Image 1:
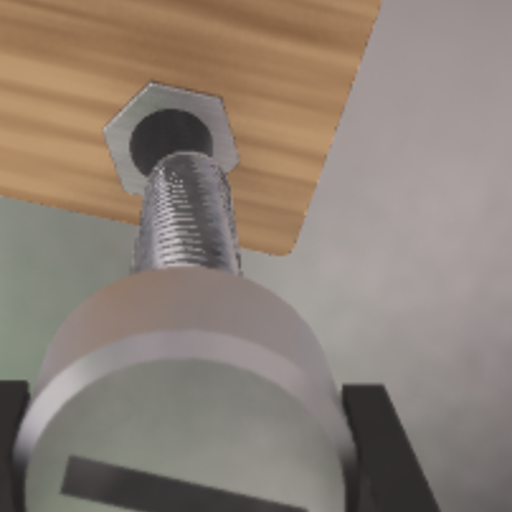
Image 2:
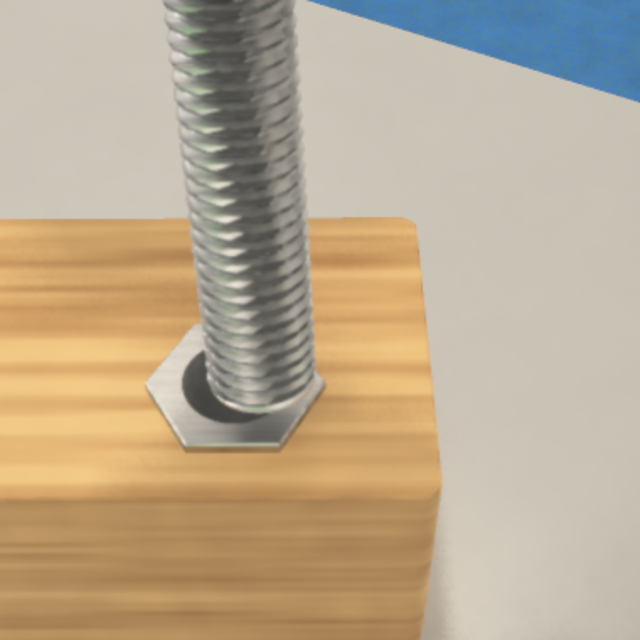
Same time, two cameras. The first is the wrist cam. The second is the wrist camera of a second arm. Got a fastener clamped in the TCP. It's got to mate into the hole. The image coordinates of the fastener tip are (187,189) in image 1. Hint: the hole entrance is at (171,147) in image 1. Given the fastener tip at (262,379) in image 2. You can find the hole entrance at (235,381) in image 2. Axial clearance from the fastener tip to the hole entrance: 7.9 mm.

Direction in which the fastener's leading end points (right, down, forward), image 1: [0.03, -0.23, 0.97]
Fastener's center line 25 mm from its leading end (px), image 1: (187,229)

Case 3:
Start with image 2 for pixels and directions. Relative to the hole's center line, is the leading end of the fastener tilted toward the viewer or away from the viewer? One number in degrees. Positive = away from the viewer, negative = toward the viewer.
-10

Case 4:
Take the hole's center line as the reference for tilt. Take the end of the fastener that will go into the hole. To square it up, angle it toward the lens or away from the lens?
Away from the lens
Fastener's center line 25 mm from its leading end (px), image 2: (252,268)

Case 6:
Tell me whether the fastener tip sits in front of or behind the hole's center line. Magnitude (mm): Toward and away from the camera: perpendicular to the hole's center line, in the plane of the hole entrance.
6 mm in front
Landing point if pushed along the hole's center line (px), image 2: (263,405)
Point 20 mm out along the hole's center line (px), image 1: (169,187)
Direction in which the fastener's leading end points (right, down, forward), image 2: [0.05, 0.81, 0.59]
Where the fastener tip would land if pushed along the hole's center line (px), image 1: (187,174)
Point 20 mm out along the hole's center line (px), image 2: (230,309)

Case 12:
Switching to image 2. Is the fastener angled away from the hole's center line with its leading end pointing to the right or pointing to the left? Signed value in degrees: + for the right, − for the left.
2

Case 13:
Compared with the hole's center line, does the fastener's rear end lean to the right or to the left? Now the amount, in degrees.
2 deg left
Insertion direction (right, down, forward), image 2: [0.01, 0.70, 0.71]

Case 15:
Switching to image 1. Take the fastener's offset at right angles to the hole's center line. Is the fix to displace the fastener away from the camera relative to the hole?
No

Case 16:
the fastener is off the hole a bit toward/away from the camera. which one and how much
away, 7 mm

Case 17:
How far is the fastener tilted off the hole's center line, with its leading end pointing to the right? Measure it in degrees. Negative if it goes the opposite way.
1
